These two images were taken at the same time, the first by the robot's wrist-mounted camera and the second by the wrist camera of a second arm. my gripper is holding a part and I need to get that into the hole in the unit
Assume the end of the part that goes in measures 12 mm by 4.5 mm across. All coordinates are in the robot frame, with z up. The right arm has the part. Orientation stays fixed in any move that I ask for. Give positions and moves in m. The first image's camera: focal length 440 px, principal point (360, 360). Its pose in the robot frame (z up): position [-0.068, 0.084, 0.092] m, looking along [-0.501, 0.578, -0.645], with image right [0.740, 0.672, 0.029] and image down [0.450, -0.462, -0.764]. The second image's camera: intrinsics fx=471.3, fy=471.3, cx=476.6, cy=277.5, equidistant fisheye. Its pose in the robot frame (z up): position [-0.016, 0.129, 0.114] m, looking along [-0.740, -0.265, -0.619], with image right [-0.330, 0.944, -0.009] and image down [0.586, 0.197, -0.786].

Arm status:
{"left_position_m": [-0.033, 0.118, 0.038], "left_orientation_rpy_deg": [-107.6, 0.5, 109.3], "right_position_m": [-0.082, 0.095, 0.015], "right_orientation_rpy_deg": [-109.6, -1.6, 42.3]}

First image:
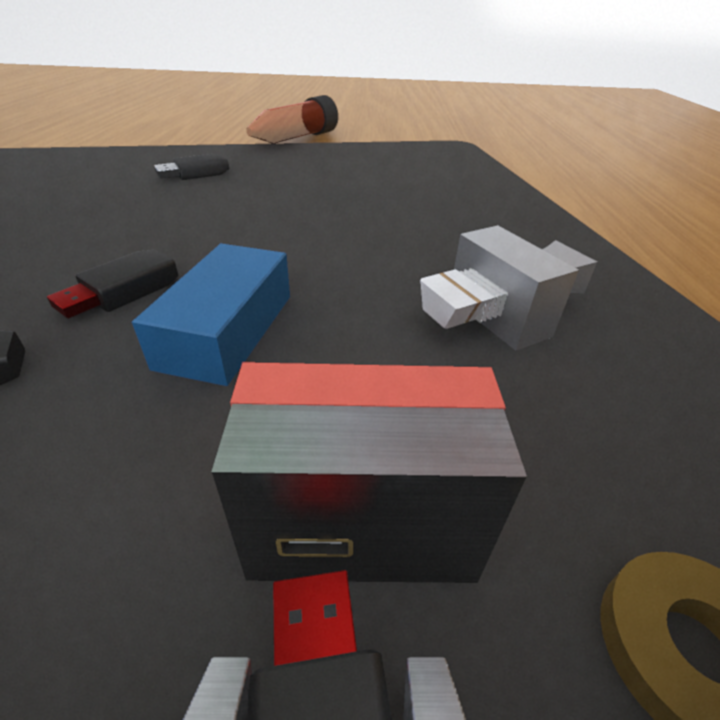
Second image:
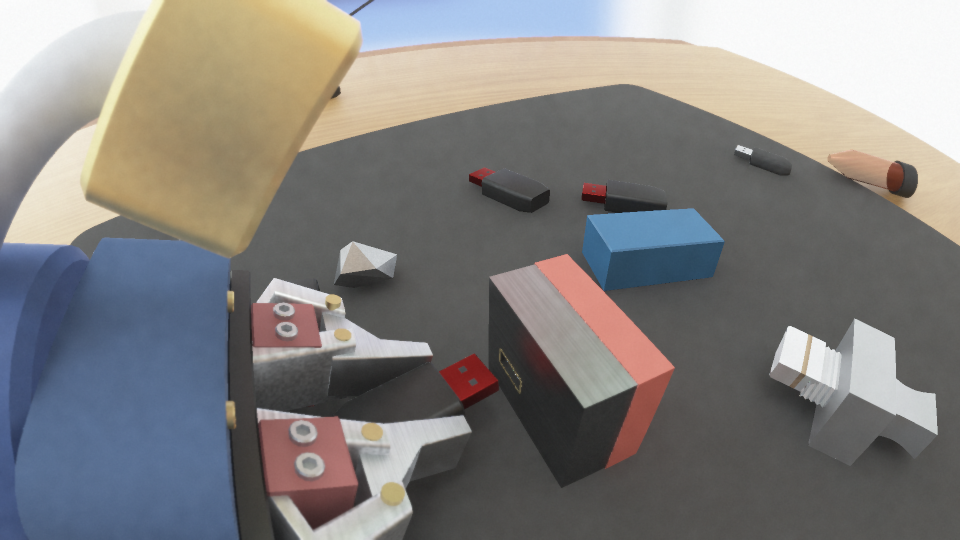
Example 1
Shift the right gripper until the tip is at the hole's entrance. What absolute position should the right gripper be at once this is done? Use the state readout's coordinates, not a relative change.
[-0.087, 0.100, 0.012]
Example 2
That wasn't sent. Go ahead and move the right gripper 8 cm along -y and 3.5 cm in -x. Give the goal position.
[-0.117, 0.015, 0.015]
